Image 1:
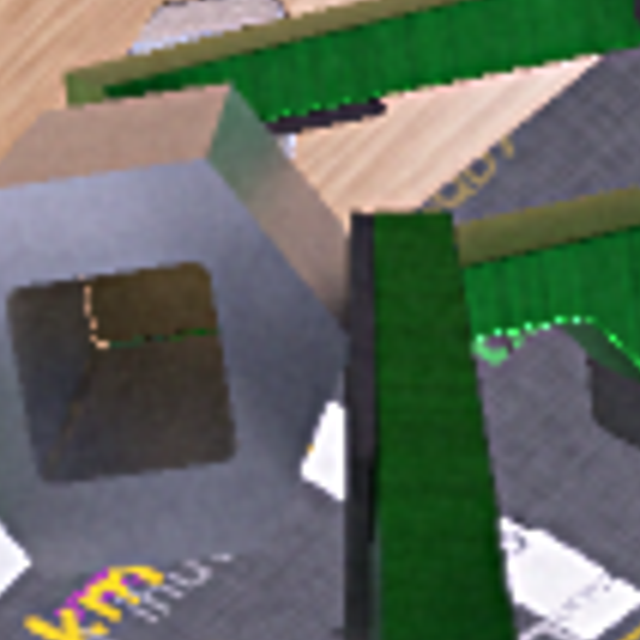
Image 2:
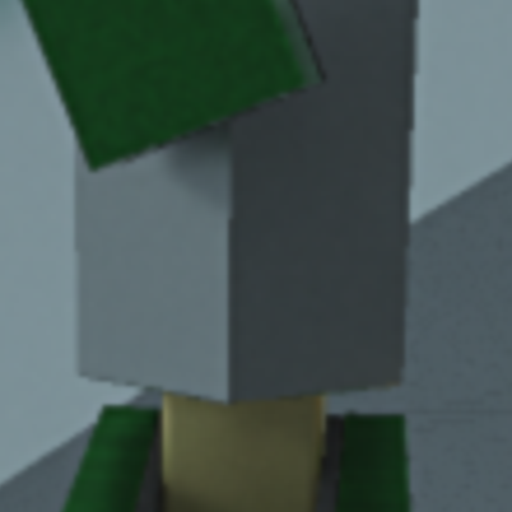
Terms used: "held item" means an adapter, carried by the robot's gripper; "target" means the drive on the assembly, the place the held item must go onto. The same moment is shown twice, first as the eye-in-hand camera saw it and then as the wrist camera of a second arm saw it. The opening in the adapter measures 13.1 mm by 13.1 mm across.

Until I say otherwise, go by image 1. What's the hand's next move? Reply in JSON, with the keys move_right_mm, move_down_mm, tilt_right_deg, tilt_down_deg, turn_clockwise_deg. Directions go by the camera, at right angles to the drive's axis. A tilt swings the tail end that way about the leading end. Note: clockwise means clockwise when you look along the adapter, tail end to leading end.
{"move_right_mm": -0.1, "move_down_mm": 0.0, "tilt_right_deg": 1, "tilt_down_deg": 0, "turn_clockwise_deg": 0}
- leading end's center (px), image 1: (162, 257)
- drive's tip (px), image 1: (161, 256)
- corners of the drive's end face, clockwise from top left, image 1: (69, 188), (229, 165), (253, 322), (96, 345)
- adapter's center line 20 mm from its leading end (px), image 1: (139, 325)
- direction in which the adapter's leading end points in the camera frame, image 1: [-0.02, -0.26, 0.97]
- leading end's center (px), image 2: (248, 360)
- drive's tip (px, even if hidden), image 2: (249, 363)
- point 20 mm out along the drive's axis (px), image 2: (252, 120)
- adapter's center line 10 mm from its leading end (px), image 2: (249, 240)
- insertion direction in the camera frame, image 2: [-0.04, 0.95, 0.32]
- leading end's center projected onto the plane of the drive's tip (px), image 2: (248, 363)
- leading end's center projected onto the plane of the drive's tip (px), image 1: (163, 256)
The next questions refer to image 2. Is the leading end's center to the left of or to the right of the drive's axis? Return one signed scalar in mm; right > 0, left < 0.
-0.1
